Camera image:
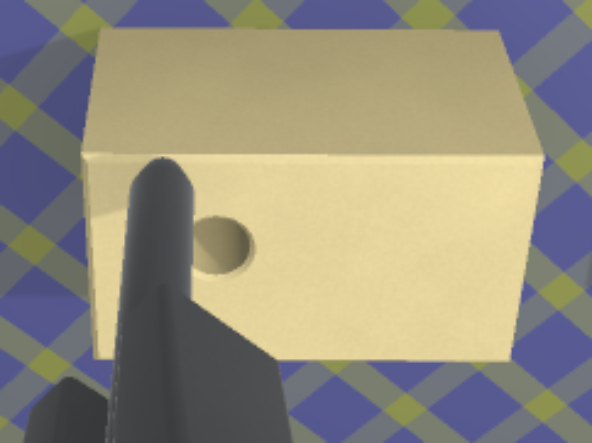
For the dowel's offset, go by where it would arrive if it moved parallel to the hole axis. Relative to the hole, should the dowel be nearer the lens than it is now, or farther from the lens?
Farther
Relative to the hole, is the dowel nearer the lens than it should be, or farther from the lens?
Nearer
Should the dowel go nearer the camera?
No
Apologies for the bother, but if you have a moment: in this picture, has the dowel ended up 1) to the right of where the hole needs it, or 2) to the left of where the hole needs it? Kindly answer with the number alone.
2
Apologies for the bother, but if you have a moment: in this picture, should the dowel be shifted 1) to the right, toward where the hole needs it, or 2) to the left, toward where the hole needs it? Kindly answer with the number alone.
1
